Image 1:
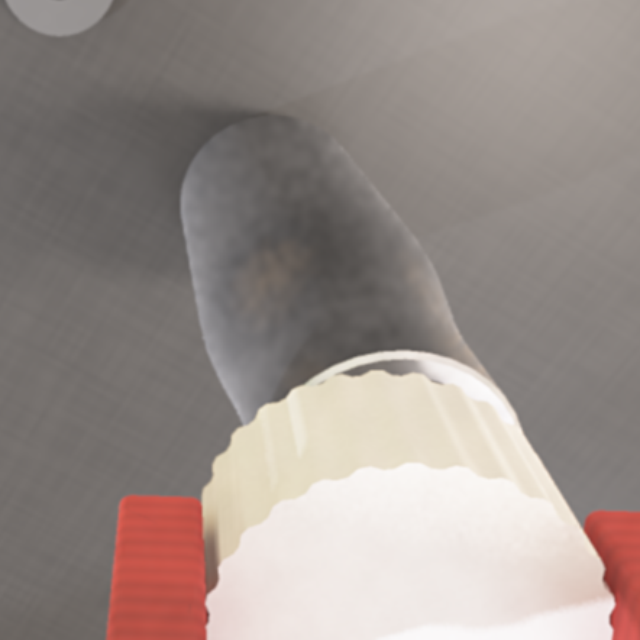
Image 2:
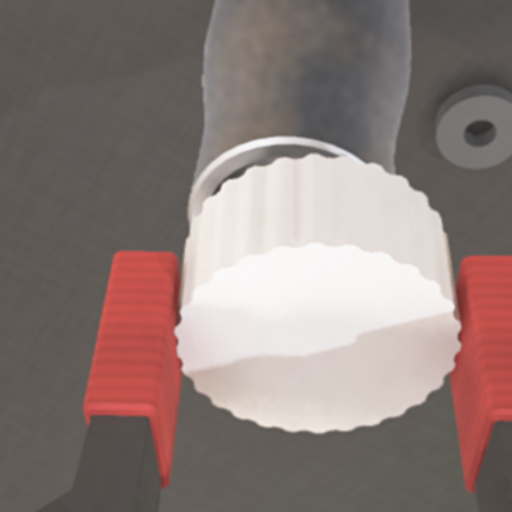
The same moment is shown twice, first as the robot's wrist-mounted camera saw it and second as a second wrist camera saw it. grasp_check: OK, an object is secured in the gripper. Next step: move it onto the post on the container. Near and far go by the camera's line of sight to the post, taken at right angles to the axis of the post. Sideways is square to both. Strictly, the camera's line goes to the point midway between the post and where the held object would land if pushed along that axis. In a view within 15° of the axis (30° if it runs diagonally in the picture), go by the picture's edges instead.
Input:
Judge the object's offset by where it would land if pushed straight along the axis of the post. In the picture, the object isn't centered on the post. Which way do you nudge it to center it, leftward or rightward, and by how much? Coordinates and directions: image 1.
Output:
Rightward, 4.1 mm
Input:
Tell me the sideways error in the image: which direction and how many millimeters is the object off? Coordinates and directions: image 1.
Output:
Left, 4.1 mm
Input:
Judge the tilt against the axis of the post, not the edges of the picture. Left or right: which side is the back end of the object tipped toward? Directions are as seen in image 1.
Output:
Left
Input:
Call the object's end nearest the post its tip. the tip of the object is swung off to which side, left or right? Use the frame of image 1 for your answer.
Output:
right
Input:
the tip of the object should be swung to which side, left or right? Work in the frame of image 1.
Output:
left
